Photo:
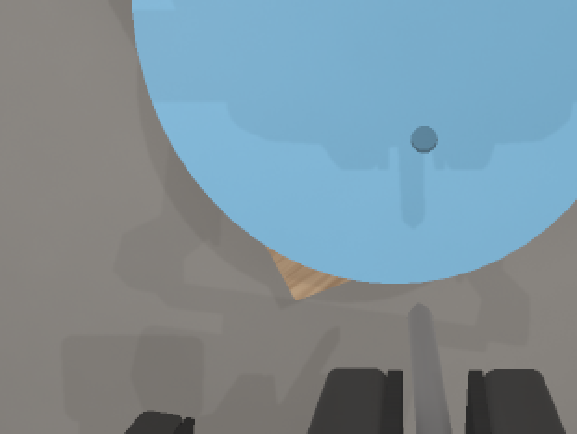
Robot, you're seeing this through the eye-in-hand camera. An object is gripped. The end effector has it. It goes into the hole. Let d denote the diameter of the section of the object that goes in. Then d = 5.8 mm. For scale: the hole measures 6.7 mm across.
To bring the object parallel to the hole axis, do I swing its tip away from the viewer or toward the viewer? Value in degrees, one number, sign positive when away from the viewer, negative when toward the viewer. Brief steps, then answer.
If it were straight, the object would be seen about 26° from end-on
It's seen about 20° from end-on
Its back end leans 26 - 20 = 6° toward the viewer, so its tip points away from the viewer
Answer: -6
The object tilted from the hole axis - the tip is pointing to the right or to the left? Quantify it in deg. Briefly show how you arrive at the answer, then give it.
Tip at [418, 304]
50 mm back along its center line: [430, 403]
If it were straight, that would be at [419, 429]
The difference has a component of 11.5 px to the right
At about 5.68 px/mm, that's 11.5 / 5.68 = 2.0 mm
Its back end leans asin(2.0 / 50) = 2° that way, so its tip points to the left
Answer: 2° left
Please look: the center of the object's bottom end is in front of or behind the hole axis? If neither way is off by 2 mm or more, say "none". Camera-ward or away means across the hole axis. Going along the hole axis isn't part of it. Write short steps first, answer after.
Tip at [418, 304], hole at [424, 139]
Gap along the axis ≈ 30.7 mm
Pushed straight in, it lands at [418, 254]
Its miss has a component of 114.8 px away from the viewer
Scale that way ≈ 3.7 px/mm
Offset = 114.8 / 3.7 = 31.0 mm
Answer: Behind
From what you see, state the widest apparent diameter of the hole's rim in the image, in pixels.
27
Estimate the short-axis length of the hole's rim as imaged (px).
26
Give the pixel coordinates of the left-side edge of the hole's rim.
[410, 139]
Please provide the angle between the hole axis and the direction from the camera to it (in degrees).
13
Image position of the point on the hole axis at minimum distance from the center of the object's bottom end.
[425, 174]
